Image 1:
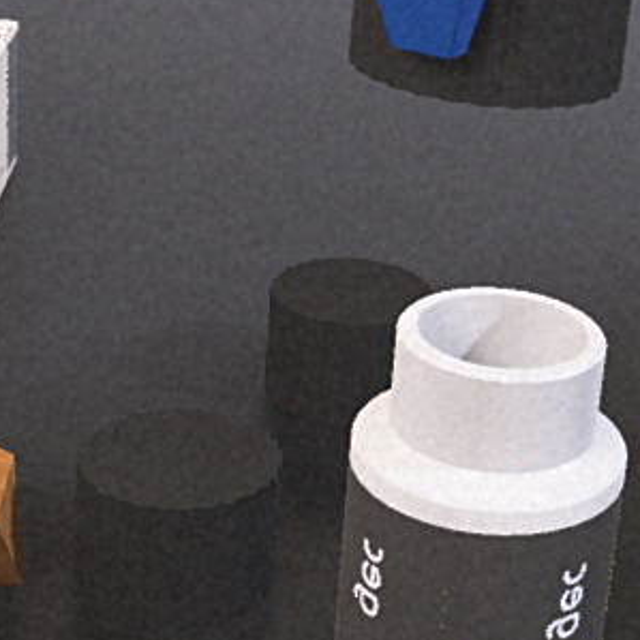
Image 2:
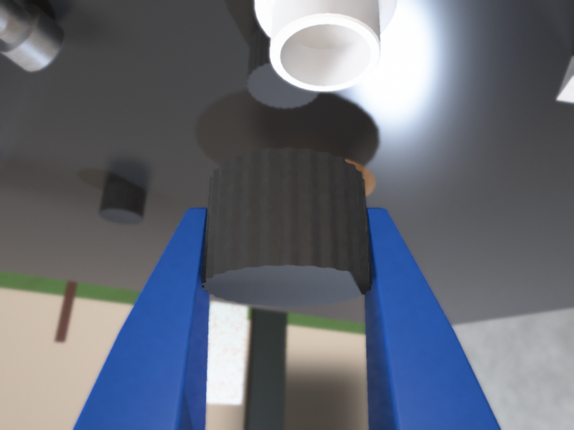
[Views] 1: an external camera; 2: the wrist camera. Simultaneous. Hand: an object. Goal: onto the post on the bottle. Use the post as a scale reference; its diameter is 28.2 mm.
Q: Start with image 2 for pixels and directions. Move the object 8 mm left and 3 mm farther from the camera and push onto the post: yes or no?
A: No. That move goes the wrong way. Shift the object 8 mm right and 3 mm farther from the camera. Then guide it straight on.
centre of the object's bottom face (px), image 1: (485, 69)
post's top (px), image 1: (502, 329)
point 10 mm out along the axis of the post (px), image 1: (510, 261)
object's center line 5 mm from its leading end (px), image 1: (489, 30)
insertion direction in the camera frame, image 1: [-0.12, 0.94, 0.32]
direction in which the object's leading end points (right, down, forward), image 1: [-0.12, 0.95, 0.29]
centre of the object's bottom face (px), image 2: (287, 187)
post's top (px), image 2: (325, 57)
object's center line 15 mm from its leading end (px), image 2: (287, 252)
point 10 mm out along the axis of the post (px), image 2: (324, 90)
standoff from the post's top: 38 mm
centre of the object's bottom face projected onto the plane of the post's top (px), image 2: (292, 49)
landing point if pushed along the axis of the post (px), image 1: (456, 347)
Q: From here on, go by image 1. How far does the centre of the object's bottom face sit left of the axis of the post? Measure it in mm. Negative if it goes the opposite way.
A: +6
